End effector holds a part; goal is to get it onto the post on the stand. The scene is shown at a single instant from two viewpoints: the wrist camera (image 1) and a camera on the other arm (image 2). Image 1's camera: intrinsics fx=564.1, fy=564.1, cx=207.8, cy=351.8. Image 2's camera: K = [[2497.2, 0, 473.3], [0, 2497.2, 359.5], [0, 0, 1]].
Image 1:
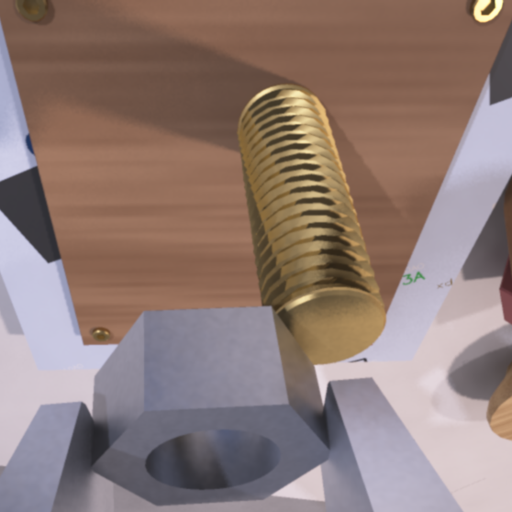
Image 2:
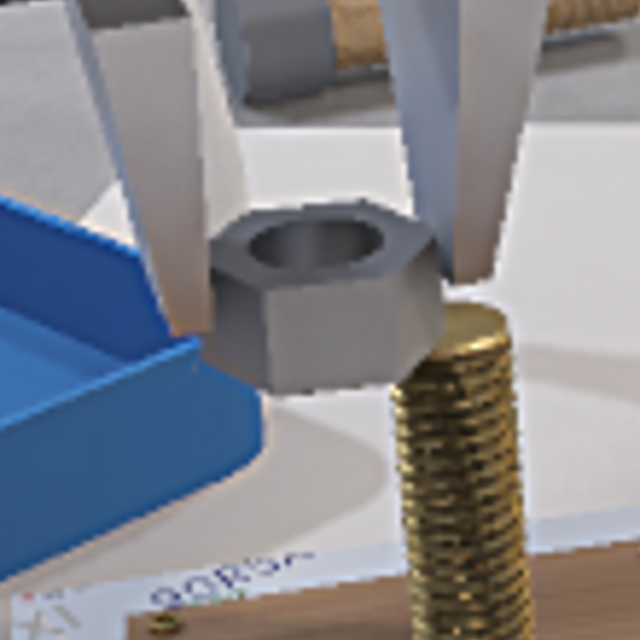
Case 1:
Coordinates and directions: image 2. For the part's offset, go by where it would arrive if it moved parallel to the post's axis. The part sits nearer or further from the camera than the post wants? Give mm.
Nearer, 7.0 mm.
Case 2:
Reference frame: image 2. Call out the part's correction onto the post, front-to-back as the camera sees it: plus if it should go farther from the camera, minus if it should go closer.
+7.0 mm
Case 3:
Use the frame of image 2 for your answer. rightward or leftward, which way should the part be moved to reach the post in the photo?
rightward
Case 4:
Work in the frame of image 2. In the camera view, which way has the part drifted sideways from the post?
To the left
